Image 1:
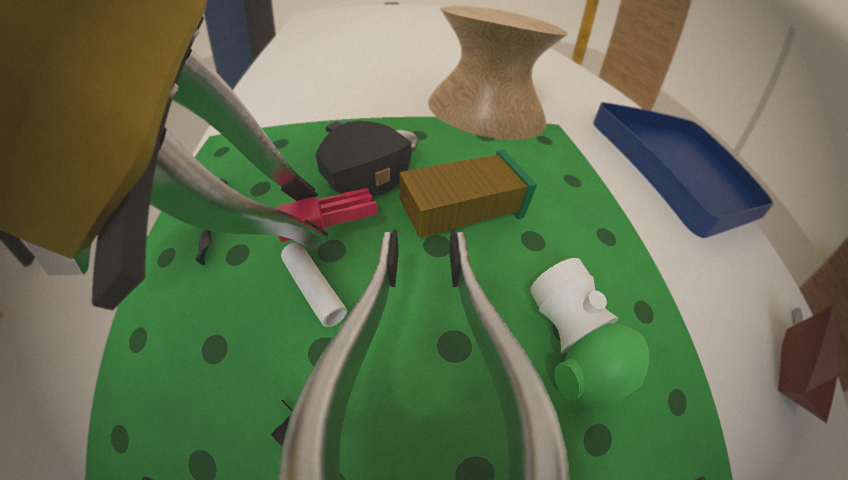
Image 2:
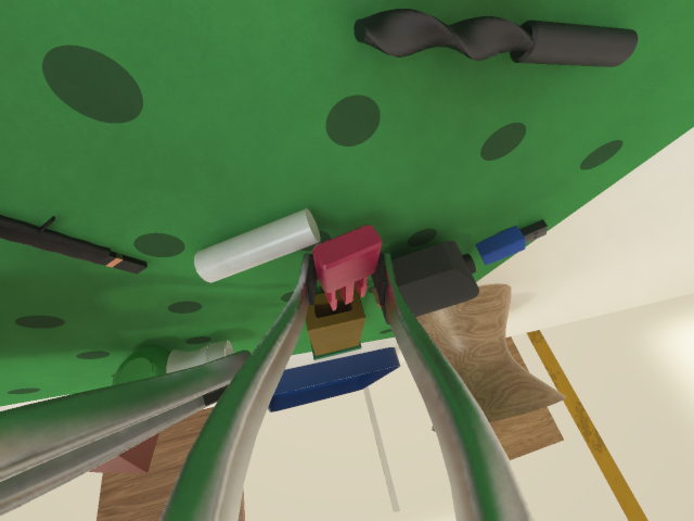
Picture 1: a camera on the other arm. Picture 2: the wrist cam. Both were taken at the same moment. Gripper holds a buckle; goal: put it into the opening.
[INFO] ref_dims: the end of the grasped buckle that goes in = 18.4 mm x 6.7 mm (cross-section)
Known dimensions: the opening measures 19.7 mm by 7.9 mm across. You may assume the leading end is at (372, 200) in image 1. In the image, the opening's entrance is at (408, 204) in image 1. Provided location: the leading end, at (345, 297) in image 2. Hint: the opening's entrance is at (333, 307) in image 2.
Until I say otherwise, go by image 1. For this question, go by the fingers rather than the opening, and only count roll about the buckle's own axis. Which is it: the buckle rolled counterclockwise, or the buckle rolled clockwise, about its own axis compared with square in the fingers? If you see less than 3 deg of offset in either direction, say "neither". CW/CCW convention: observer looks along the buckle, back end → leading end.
counterclockwise
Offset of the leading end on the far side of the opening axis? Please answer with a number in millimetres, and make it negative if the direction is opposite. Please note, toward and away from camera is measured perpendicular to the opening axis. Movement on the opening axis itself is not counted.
2
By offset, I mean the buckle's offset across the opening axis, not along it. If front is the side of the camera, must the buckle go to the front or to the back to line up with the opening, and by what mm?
To the front, 2 mm.
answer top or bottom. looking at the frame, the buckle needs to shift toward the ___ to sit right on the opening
bottom
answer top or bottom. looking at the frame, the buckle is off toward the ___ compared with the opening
top
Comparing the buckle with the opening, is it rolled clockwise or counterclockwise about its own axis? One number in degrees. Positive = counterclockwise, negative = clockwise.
13
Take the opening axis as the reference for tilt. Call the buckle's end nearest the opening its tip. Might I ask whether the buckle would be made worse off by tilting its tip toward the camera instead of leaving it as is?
No
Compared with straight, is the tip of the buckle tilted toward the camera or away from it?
The tip is tilted 2° away from the camera.
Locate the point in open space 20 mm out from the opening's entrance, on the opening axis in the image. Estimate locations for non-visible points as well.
(371, 213)
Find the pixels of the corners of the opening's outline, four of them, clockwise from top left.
(402, 186), (416, 211), (415, 223), (402, 198)
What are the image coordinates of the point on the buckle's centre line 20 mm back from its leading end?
(333, 209)
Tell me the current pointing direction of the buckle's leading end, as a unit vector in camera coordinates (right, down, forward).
[0.92, -0.25, 0.31]
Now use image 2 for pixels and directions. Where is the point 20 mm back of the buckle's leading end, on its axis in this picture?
(346, 280)
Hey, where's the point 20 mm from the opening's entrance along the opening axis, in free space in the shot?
(332, 292)
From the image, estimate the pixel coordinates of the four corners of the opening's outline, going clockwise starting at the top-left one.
(313, 304), (349, 296), (352, 310), (316, 318)
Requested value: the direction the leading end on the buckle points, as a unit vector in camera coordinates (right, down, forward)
[-0.02, 0.46, 0.89]
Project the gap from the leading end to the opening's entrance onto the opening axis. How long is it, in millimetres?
18 mm
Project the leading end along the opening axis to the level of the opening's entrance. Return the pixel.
(345, 309)
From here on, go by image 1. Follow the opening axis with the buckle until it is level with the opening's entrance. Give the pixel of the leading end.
(405, 193)
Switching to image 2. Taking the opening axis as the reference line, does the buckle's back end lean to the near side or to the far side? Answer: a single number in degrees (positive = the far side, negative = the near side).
-2
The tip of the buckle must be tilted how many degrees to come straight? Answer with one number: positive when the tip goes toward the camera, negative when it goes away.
+2°
